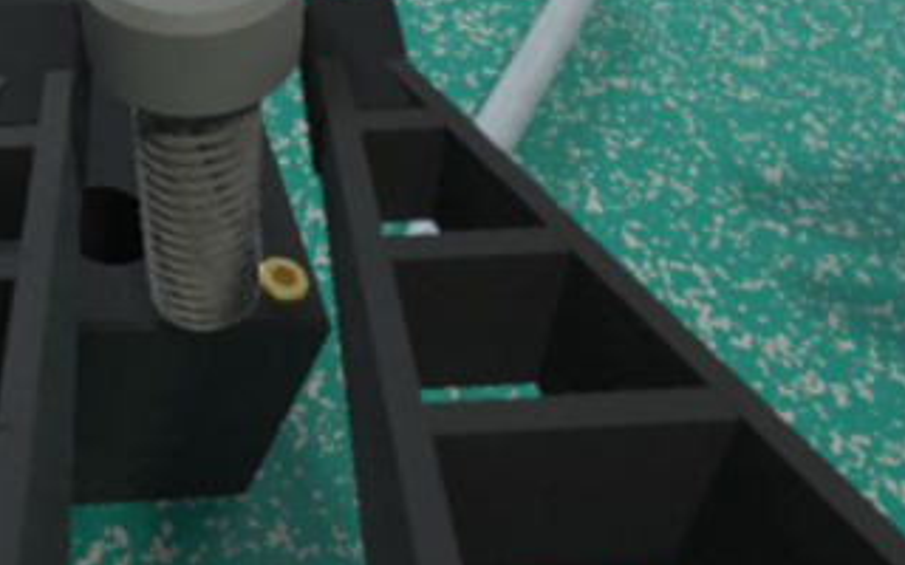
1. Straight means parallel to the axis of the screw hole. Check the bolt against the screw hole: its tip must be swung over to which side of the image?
Left
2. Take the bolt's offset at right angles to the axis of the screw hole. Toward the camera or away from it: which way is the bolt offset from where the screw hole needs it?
Toward
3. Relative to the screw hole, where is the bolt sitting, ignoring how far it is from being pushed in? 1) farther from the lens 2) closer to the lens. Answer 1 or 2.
2
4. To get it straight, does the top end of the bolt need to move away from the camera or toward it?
Away
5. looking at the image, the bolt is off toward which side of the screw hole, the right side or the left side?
the right side
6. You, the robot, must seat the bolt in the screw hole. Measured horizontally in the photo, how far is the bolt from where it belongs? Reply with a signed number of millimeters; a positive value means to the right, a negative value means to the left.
+13 mm
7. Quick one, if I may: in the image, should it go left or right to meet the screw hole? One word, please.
left
